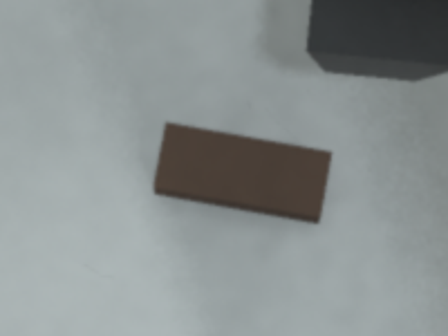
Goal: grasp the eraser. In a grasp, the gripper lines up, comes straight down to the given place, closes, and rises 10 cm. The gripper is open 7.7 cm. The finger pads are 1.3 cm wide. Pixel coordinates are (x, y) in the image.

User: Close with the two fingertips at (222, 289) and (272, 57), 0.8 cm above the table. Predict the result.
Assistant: It's held firmly, and lifts cleanly.
